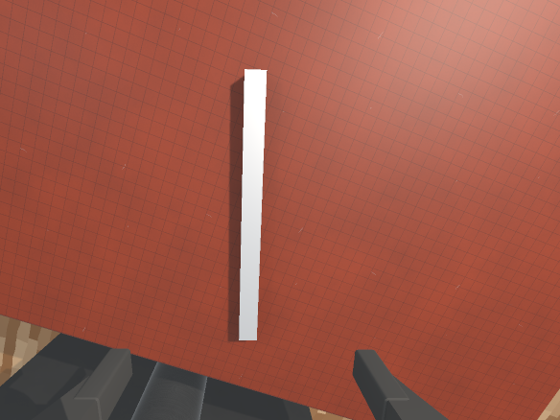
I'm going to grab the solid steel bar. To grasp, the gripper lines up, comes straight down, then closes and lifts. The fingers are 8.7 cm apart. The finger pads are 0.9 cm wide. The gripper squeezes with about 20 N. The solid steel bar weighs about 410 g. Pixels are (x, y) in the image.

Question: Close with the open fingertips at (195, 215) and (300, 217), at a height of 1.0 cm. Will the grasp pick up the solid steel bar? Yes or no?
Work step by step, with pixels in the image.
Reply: Way in: clear.
The fingers overlap it by 0.5 cm from their tips.
Width at the pads: 1.5 cm
Once gripped, the pads press on it head-on.
Weight: about 410 g
Center of mass: (251, 219), 0.2 cm horizontally from the middle of where it's gripped
The pads can hold that.
Answer: Yes
